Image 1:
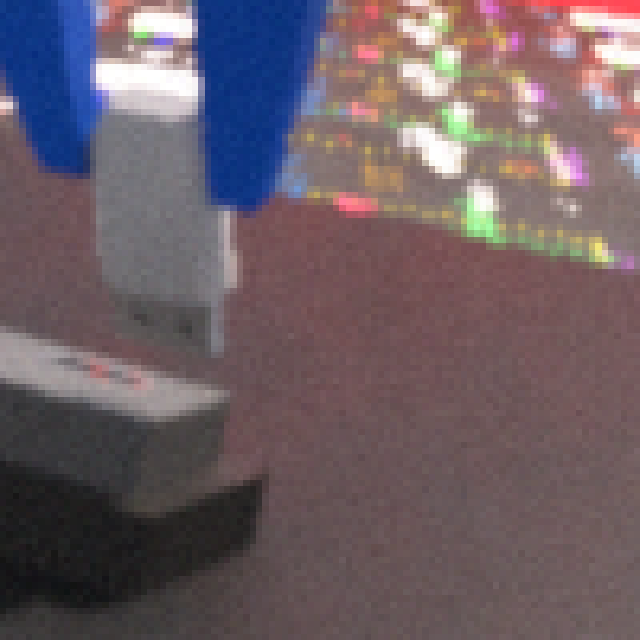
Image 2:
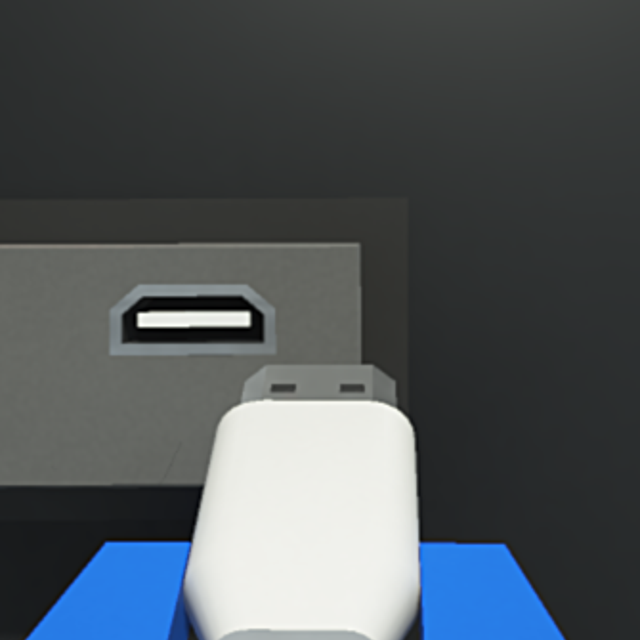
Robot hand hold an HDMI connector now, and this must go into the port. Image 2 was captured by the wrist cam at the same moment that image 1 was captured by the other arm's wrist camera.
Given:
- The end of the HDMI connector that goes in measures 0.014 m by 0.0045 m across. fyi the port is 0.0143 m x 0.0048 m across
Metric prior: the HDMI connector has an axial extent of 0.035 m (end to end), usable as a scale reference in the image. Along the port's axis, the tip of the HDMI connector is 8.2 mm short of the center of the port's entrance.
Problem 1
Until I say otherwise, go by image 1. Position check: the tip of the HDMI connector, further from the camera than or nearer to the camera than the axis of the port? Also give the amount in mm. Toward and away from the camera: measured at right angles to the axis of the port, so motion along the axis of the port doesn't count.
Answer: Nearer, 11 mm

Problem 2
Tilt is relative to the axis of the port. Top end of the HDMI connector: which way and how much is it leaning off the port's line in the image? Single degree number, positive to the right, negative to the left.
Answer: -12.7°

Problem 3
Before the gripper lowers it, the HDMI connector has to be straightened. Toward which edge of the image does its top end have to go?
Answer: Right

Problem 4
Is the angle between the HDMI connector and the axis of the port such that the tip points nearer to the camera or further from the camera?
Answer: Further

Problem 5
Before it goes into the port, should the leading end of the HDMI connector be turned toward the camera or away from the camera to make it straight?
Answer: toward

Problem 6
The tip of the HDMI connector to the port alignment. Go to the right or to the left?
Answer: Left

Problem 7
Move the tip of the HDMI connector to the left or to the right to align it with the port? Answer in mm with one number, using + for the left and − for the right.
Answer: 9

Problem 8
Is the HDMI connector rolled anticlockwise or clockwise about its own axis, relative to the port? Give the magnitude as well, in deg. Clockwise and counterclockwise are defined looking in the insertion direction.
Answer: 0.0°
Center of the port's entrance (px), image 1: [95, 370]
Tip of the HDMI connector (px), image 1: [172, 339]
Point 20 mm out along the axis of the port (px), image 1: [121, 222]
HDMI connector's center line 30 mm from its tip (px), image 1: [156, 135]
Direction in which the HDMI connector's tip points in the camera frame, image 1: [0.15, 0.71, 0.69]
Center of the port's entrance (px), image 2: [192, 319]
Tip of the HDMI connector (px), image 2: [320, 384]
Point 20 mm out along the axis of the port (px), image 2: [160, 327]
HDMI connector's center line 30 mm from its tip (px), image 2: [301, 611]
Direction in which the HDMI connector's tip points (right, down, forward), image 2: [0.01, -0.48, 0.88]
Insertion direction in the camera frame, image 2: [-0.01, -0.02, 1.00]
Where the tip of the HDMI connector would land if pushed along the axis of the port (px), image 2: [322, 377]
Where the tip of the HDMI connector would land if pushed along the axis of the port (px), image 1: [161, 401]
